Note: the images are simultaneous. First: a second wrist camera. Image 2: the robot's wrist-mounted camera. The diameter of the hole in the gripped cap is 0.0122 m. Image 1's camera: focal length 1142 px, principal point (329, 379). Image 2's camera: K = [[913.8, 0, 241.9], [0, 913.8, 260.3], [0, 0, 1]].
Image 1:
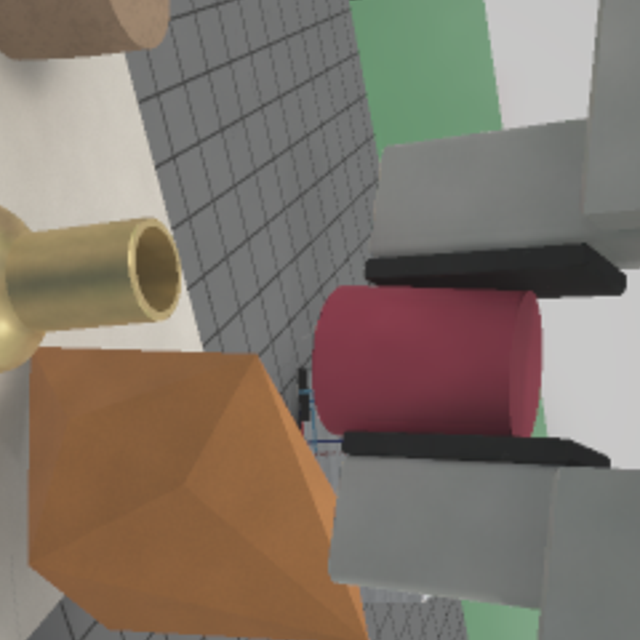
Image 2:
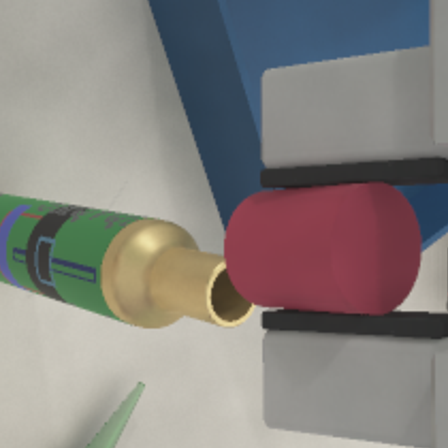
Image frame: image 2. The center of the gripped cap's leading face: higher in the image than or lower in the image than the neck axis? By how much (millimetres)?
7.8 mm higher

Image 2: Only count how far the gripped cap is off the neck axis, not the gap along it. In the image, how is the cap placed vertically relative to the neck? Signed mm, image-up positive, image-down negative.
+7.8 mm

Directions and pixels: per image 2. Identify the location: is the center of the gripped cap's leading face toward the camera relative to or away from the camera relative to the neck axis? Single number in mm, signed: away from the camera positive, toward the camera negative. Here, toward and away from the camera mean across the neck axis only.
-10.9

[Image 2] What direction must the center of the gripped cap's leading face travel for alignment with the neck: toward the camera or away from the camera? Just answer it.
away

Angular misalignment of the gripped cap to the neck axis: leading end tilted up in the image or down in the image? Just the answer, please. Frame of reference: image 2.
down

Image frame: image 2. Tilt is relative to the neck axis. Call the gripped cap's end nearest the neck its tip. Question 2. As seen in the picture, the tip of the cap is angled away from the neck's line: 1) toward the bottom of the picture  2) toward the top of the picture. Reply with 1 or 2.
1
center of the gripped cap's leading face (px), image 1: (339, 360)
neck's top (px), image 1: (157, 269)
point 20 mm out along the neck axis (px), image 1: (324, 250)
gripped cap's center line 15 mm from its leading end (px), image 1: (469, 367)
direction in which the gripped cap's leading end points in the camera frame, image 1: [-0.93, -0.06, 0.36]
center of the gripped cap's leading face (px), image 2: (268, 249)
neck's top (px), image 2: (233, 293)
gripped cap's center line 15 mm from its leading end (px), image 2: (343, 248)
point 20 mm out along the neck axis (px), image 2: (317, 313)
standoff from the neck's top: 18.3 mm
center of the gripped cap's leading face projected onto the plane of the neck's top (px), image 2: (192, 235)
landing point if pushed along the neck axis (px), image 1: (192, 371)

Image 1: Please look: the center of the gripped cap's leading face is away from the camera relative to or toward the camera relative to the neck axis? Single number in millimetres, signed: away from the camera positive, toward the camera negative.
+6.0

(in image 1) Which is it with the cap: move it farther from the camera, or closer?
Move it closer to the camera, 6.0 mm.
